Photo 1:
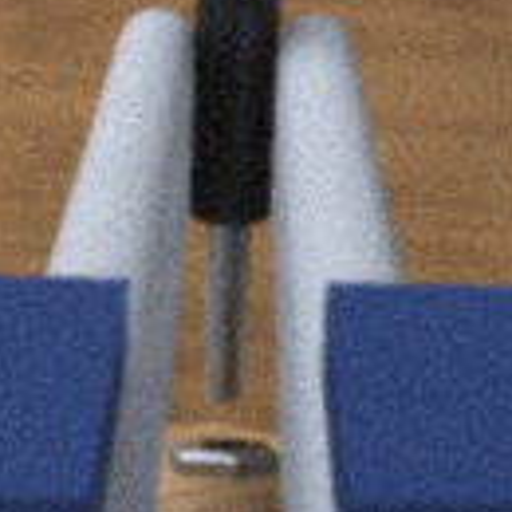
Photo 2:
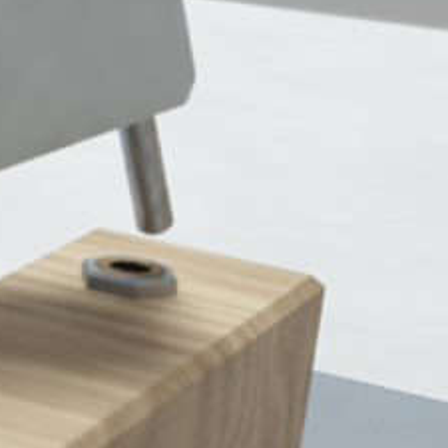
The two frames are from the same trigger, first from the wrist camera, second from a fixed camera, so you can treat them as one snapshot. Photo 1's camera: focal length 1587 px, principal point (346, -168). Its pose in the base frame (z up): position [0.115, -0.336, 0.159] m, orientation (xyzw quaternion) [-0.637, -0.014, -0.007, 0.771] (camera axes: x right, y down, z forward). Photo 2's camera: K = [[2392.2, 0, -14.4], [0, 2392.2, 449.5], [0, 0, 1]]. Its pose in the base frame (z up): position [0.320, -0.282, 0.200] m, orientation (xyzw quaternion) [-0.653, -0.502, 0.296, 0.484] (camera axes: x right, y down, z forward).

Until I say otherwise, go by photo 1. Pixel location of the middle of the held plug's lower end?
(223, 396)

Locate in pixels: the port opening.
(224, 445)

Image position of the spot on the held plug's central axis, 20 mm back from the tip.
(231, 189)

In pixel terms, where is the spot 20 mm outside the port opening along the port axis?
(234, 218)

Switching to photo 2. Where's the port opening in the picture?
(130, 267)

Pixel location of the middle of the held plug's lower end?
(156, 230)

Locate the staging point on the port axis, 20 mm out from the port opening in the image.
(154, 75)

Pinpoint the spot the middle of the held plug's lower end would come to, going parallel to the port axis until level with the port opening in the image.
(151, 265)

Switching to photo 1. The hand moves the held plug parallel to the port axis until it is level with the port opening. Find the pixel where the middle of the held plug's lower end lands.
(221, 440)

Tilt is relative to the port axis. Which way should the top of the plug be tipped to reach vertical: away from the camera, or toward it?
away

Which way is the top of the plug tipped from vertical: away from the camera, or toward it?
toward

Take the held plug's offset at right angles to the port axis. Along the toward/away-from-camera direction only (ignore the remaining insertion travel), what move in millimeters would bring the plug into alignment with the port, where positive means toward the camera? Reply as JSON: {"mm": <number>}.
{"mm": 3}

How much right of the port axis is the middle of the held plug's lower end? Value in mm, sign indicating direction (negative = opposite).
0

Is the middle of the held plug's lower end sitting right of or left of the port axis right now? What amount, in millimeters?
0 mm
